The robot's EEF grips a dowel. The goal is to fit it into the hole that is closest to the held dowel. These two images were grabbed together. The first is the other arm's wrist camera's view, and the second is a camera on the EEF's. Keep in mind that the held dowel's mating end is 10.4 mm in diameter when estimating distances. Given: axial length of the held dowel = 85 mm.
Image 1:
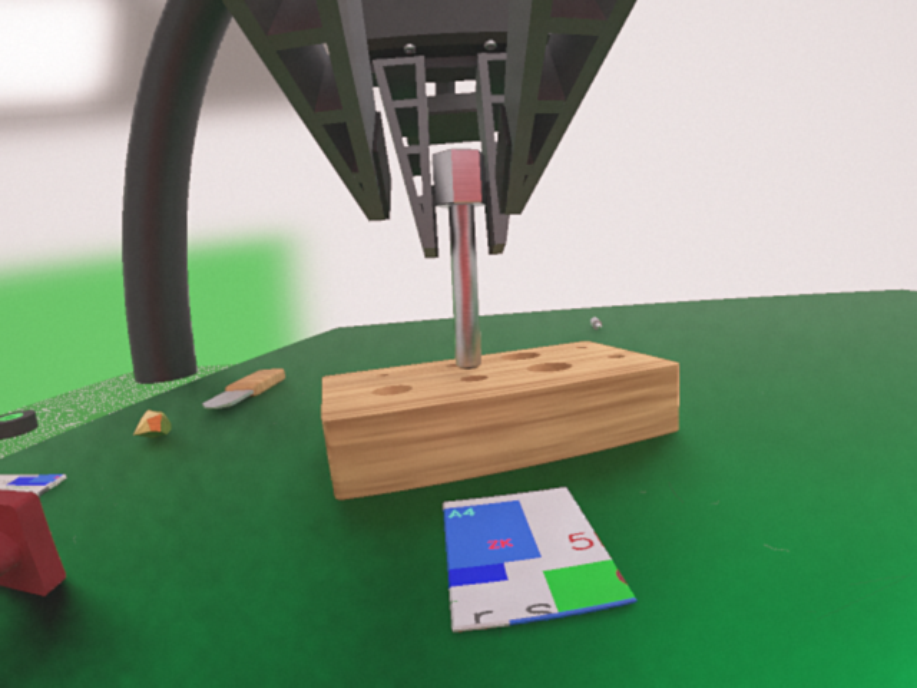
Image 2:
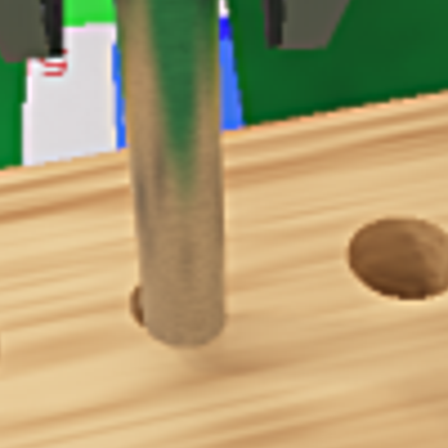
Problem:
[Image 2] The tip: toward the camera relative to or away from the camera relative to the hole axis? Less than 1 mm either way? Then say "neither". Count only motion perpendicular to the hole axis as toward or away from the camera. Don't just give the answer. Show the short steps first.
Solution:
Image 2: tip at [185, 324], hole at [172, 303]
Image 1: tip at [468, 367], hole at [474, 378]
Let g be the gap along the axis, d the offset away from image 2's camera, and s the offset to the right in image 2
s ≈ 1.7 mm
In image 2 it looks -2.6 mm out along the axis: 0.68 g + 0.73 d - 0.01 s = -2.6
In image 1 it looks 4.5 mm out along the axis: 0.98 g - 0.21 d = 4.5
Solving: g = 3.2 mm, d = -6.5 mm
Answer: Toward
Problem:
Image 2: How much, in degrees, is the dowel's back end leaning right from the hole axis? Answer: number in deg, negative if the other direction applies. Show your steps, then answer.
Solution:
Tip at [185, 324]
30 mm back along its center line: [174, 134]
If it were straight, that would be at [186, 135]
The difference has a component of 12.1 px left
At about 9.34 px/mm, that's 12.1 / 9.34 = 1.3 mm
Its back end leans asin(1.3 / 30) = 2° that way, so its tip points right
Answer: -2
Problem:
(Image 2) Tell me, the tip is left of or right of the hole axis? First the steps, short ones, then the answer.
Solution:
Tip at [185, 324], hole at [172, 303]
Gap along the axis ≈ 3.2 mm
Pushed straight in, it lands at [185, 341]
Its miss has a component of 13.4 px right
Scale that way ≈ 7.86 px/mm
Offset = 13.4 / 7.86 = 1.7 mm
Answer: Right
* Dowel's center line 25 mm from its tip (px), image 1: [465, 304]
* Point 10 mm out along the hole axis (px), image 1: [471, 352]
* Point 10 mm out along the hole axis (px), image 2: [171, 247]
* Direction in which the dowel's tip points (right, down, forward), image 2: [0.04, 0.63, 0.77]
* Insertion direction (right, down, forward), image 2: [-0.01, 0.63, 0.78]
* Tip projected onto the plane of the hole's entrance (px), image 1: [469, 375]
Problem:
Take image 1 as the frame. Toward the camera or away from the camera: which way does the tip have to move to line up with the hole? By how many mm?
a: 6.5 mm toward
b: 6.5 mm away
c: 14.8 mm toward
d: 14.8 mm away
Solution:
a
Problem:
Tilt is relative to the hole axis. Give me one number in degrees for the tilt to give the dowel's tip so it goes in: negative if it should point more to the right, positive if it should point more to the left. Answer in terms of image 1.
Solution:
-2°
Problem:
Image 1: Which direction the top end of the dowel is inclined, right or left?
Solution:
It is inclined to the right.
